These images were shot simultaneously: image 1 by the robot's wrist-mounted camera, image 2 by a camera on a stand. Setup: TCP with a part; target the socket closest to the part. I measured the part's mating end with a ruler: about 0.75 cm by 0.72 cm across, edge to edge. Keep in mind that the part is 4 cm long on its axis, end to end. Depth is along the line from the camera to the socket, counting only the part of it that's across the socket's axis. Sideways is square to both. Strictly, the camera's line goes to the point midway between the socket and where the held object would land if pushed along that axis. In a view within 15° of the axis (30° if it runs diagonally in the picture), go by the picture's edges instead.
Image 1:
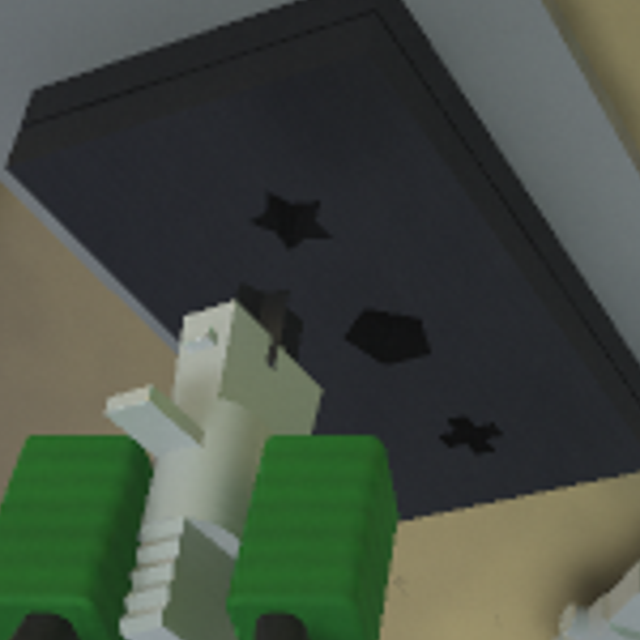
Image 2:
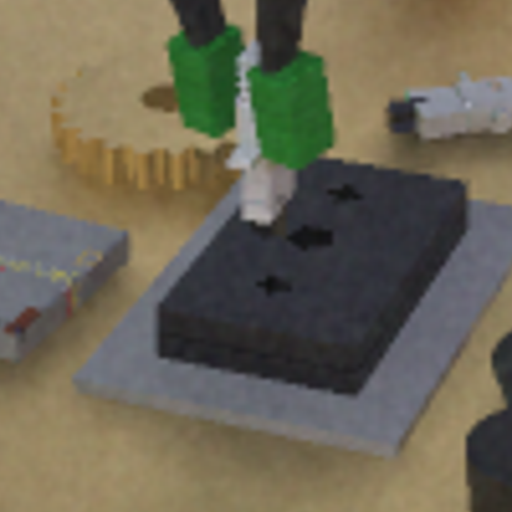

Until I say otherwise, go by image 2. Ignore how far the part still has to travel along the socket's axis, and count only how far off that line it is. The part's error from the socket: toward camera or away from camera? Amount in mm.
Toward camera, 1.1 mm.

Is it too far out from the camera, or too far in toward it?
Too far in toward the camera, 1.1 mm.
